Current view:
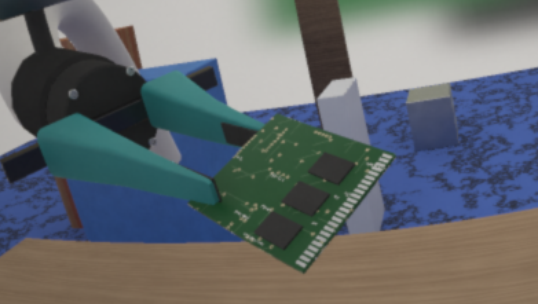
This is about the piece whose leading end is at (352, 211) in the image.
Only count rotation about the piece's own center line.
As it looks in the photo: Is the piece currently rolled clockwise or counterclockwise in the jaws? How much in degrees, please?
17 degrees counterclockwise
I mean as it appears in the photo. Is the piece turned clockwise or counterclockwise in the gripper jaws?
counterclockwise
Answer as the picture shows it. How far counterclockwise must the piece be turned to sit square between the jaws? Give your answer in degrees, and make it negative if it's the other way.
-17
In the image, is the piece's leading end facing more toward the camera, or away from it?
toward
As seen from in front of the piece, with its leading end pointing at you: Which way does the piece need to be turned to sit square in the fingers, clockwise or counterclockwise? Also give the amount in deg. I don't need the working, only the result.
17 degrees clockwise
